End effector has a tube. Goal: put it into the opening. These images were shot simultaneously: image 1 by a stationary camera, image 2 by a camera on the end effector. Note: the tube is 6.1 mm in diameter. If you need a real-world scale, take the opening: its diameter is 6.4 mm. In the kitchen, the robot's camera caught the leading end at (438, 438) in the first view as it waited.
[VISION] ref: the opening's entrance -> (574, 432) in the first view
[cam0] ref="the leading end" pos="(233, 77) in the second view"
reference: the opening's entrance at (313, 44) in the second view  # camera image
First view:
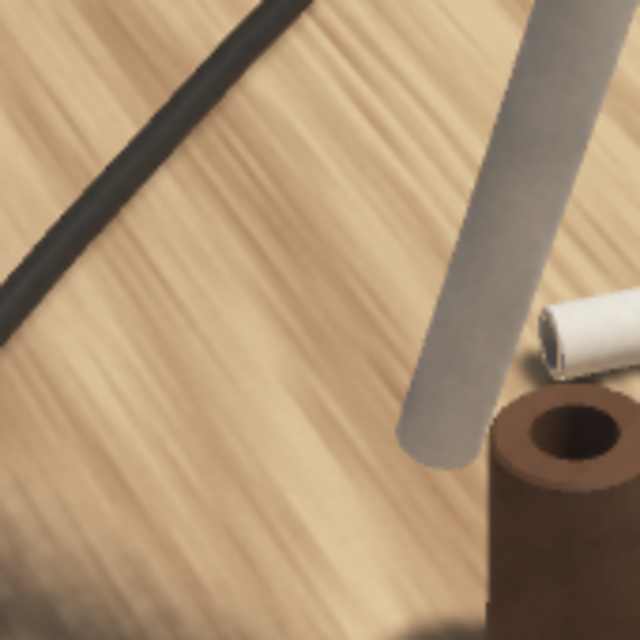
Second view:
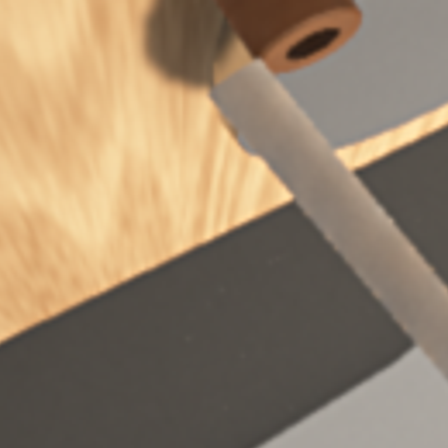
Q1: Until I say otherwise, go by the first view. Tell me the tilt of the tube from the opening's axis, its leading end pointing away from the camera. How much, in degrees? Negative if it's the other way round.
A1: 6
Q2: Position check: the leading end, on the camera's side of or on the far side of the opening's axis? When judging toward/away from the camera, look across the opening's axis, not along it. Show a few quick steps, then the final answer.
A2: The first view: leading end at (438, 438), opening at (574, 432)
The second view: leading end at (233, 77), opening at (313, 44)
Let g be the gap along the axis, d the offset away from the first view's camera, and s the offset to the right in the first view
s ≈ -9.5 mm
In the first view it looks -0.6 mm out along the axis: 0.79 g + 0.61 d + 0.01 s = -0.6
In the second view it looks -0.8 mm out along the axis: 0.95 g - 0.23 d + 0.23 s = -0.8
Solving: g = 1.0 mm, d = -2.1 mm
So: camera's side
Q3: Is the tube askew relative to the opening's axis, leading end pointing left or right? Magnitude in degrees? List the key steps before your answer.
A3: Leading end at (438, 438)
30 mm back along its center line: (551, 103)
If it were straight, that would be at (437, 63)
The difference has a component of 115.4 px right
At about 15.78 px/mm, that's 115.4 / 15.78 = 7.3 mm
Its back end leans asin(7.3 / 30) = 14° that way, so its leading end points left
So: 14 degrees left
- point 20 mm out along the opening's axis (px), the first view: (582, 191)
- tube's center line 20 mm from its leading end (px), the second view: (364, 234)
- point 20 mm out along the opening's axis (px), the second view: (415, 202)
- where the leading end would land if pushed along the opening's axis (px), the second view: (228, 68)
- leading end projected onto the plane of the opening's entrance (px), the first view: (438, 449)
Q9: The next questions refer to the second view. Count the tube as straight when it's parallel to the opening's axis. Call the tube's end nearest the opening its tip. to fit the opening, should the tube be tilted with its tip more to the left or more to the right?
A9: right
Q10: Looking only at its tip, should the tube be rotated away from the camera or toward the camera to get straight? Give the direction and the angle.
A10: Away from the camera, 14°
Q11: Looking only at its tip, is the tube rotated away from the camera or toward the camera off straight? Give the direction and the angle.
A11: Toward the camera, 14°
